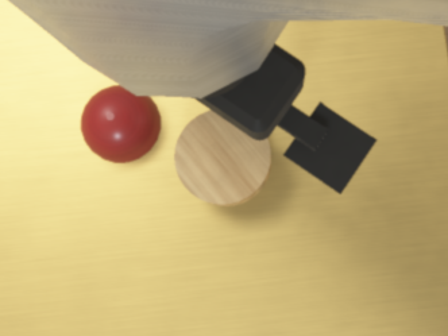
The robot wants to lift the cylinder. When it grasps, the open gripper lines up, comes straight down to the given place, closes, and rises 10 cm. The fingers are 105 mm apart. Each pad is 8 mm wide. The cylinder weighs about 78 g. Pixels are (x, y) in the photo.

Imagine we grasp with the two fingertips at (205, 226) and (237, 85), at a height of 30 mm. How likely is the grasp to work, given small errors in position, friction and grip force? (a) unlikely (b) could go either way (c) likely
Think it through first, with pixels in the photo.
Way in: clear.
The fingers overlap it by 4 mm from their tips.
Width at the pads: 68 mm
Once gripped, the pads press on it head-on.
Weight: about 78 g
Center of mass: (224, 158), 1 mm horizontally from the middle of where it's gripped
The pads can hold that.
Answer: c
